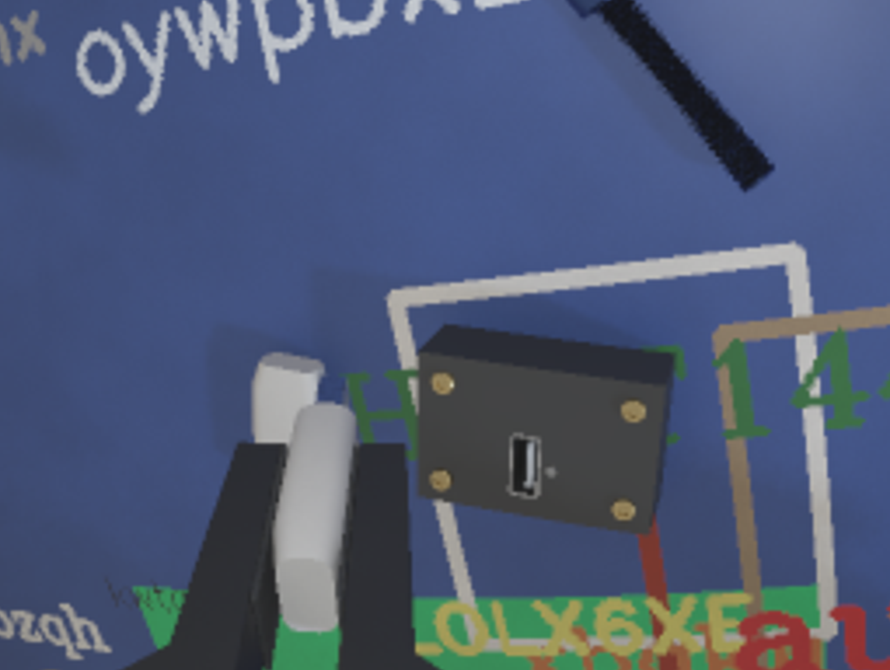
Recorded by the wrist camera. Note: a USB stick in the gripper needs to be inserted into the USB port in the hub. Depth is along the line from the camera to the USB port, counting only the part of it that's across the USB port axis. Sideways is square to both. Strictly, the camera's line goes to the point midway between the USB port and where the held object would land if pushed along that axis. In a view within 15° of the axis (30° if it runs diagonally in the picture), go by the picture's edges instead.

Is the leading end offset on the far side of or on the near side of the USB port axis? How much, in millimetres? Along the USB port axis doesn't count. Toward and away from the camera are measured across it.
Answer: Near side, 6.7 mm

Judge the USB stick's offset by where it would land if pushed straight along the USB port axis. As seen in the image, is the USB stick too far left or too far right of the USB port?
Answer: Too far left

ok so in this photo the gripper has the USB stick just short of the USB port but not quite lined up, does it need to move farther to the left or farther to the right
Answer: farther to the right

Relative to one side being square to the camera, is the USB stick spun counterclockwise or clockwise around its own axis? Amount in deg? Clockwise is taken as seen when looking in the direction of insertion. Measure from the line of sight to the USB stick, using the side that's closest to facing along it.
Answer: Counterclockwise, 11.0°

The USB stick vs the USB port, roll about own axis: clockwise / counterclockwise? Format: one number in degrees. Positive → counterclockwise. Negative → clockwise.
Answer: 0.0

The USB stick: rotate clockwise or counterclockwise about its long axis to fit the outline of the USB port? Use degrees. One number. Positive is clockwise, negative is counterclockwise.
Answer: 0.0

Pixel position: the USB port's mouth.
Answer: [524, 466]

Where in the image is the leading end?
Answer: [335, 404]

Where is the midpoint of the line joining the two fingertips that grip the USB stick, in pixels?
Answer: [324, 480]

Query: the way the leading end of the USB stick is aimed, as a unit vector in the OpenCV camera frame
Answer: [-0.05, -0.43, 0.90]

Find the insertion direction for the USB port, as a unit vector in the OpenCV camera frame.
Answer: [0.27, -0.26, 0.93]

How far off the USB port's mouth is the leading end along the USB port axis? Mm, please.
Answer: 32.3 mm

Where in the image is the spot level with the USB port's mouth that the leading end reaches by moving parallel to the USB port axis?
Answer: [404, 338]

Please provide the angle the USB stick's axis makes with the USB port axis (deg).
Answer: 20.9°
